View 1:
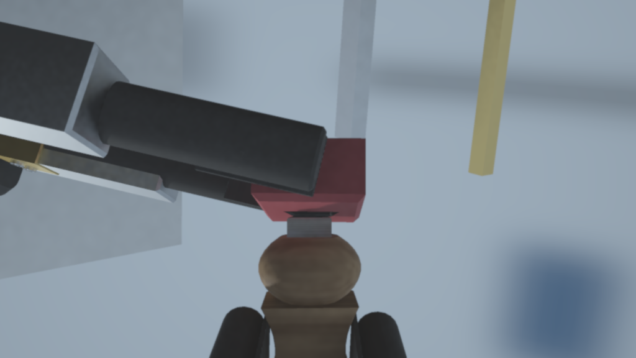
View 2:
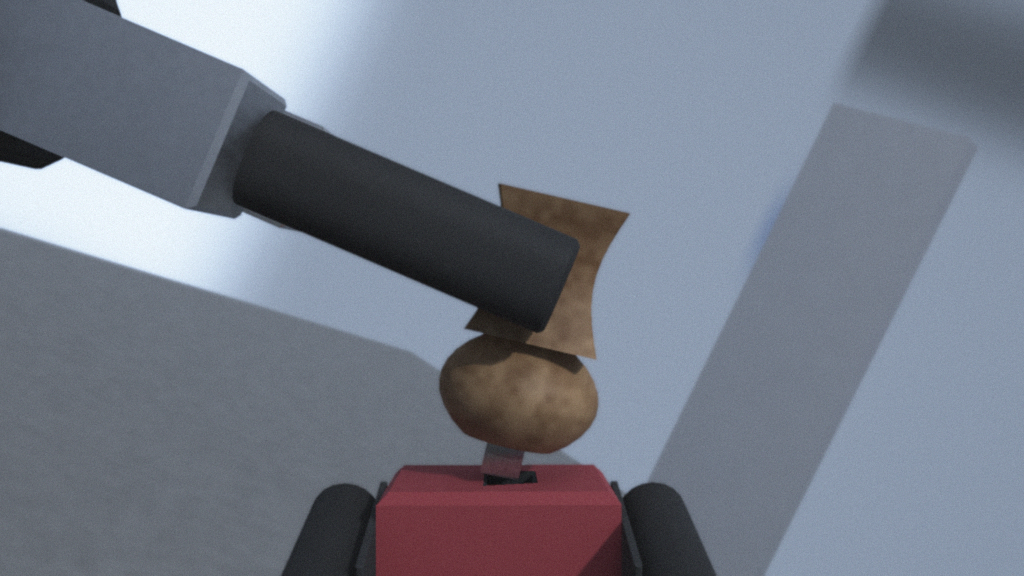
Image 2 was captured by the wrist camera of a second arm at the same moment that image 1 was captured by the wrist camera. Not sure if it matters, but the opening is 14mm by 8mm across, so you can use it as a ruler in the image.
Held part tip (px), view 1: [309, 216]
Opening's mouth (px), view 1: [311, 214]
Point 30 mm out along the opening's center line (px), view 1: [309, 324]
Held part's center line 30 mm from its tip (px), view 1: [310, 324]
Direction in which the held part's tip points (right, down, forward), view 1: [-0.01, -1.00, -0.02]
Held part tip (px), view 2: [500, 472]
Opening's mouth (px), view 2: [510, 477]
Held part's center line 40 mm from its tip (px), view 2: [552, 246]
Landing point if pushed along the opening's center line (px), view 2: [500, 477]
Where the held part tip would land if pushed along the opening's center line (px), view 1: [309, 213]
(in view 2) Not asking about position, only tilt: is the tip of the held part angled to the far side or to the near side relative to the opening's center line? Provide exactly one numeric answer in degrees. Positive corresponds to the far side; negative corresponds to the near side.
-1
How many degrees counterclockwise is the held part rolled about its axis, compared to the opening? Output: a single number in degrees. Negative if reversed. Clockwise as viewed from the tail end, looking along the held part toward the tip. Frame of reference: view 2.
-2
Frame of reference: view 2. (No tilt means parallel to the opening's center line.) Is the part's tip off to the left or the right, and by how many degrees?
The left, 13°
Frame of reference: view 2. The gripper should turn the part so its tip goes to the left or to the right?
So the tip goes to the right.
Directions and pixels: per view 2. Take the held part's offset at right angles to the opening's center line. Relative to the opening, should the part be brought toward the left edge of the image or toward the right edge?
It should be brought toward the right edge.
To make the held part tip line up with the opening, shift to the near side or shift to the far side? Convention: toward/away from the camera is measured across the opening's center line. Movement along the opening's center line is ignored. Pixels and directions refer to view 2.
Far side
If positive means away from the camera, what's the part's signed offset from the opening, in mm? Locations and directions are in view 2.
-0.6 mm
